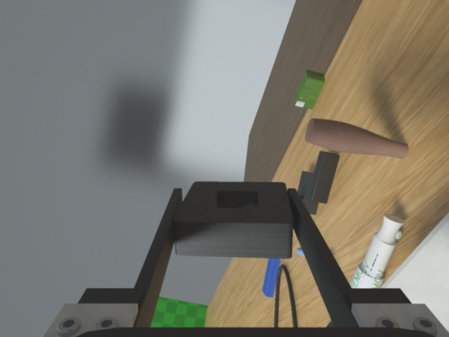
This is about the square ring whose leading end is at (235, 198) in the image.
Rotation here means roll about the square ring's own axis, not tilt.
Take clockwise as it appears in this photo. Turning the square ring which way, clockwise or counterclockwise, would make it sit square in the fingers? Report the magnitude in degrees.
counterclockwise, 6°
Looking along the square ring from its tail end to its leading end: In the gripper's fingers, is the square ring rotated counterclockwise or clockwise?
counterclockwise
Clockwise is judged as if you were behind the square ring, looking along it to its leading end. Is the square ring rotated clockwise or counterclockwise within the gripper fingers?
counterclockwise
